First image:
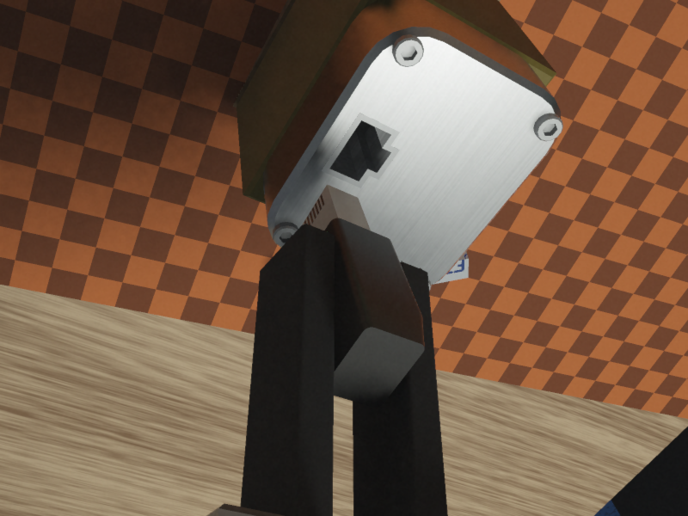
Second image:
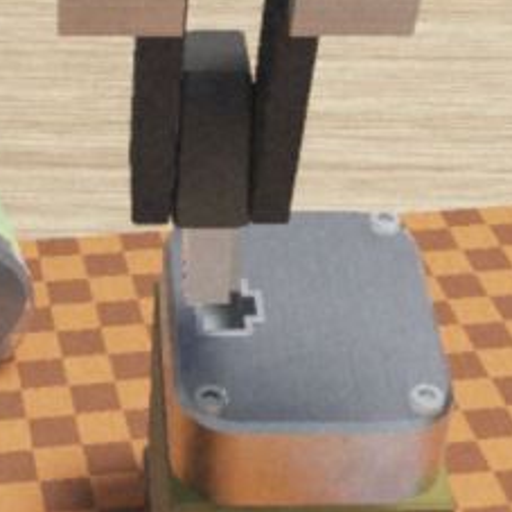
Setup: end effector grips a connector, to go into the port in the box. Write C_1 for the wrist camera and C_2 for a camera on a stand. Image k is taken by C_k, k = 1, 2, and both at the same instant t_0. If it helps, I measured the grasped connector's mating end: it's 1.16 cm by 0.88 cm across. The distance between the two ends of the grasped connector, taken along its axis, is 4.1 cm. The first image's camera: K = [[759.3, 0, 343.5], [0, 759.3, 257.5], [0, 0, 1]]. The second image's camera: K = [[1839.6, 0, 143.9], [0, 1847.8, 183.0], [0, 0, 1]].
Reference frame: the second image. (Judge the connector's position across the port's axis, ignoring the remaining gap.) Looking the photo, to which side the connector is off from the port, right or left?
Left

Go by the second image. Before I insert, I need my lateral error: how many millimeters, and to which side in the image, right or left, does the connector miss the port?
3 mm, left

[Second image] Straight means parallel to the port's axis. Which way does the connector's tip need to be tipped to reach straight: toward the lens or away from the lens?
Away from the lens, by 5°.

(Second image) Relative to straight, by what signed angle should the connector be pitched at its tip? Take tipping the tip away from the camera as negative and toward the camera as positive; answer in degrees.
-5°

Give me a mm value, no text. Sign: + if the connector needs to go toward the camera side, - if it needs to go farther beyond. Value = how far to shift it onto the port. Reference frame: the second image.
-9
